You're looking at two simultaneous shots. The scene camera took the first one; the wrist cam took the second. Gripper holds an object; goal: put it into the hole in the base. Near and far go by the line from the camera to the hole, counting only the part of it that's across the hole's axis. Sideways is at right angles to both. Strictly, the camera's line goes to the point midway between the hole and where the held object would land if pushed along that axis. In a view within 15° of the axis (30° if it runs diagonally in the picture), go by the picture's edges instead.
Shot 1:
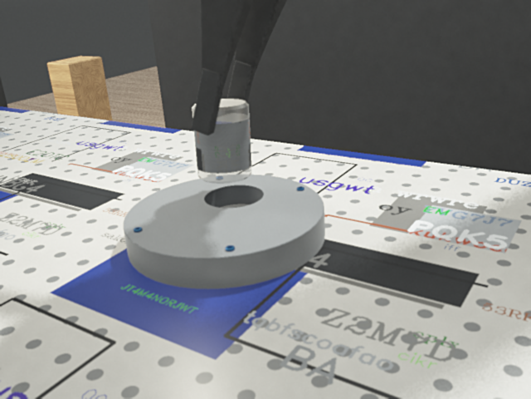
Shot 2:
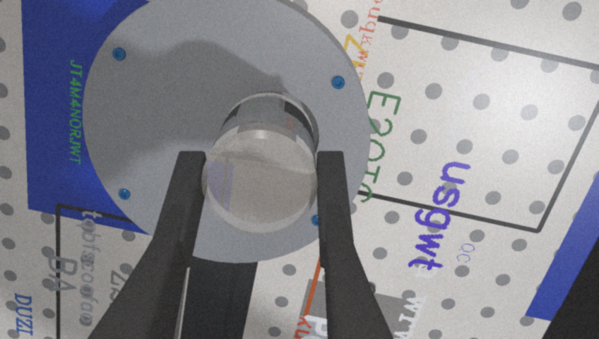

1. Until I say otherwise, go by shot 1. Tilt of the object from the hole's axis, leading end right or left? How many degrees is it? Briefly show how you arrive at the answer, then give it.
Leading end at (225, 176)
30 mm back along its center line: (222, 131)
If it were straight, that would be at (220, 132)
The difference has a component of 1.5 px right
At about 1.55 px/mm, that's 1.5 / 1.55 = 1.0 mm
Its back end leans asin(1.0 / 30) = 2° that way, so its leading end points left
Answer: 2 degrees left
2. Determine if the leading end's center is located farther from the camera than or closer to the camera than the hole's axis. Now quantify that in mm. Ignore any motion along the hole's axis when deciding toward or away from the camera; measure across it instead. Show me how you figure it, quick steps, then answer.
Shot 1: leading end at (225, 176), hole at (233, 196)
Shot 2: leading end at (268, 135), hole at (272, 136)
Let g be the gap along the axis, d the offset away from shot 1's camera, and s the offset to the right in shot 1
s ≈ -4.5 mm
In shot 1 it looks 13.6 mm out along the axis: 0.93 g + 0.38 d = 13.6
In shot 2 it looks 0.4 mm out along the axis: 0.35 g - 0.69 d + 0.64 s = 0.4
Solving: g = 13.7 mm, d = 2.2 mm
Answer: 2.2 mm farther
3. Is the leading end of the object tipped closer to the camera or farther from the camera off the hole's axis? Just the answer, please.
closer
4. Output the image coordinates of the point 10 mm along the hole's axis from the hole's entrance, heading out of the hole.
(232, 182)
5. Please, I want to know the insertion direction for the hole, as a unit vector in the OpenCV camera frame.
[0.07, 0.92, 0.38]
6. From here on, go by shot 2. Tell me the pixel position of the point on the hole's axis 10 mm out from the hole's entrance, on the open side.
(269, 144)
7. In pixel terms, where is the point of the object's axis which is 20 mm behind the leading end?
(265, 153)
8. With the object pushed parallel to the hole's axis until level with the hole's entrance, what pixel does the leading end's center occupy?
(272, 125)
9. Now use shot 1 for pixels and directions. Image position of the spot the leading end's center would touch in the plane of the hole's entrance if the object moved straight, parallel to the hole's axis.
(227, 195)
